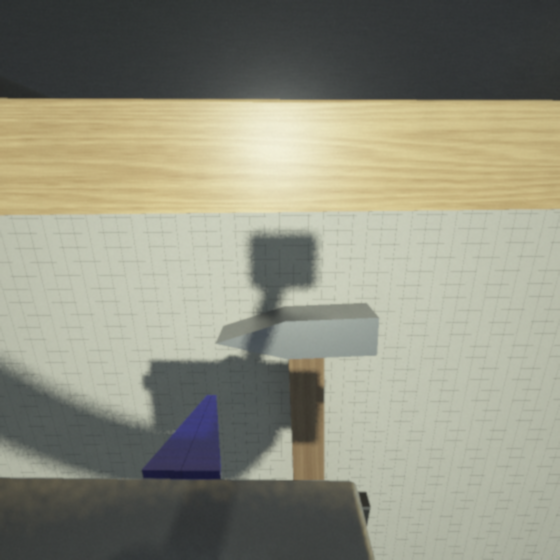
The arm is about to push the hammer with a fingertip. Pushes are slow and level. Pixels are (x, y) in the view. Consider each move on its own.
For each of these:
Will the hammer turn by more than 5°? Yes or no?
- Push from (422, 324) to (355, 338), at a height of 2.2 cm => No
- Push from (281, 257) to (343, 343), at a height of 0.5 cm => Yes
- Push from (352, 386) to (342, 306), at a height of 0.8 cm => Yes
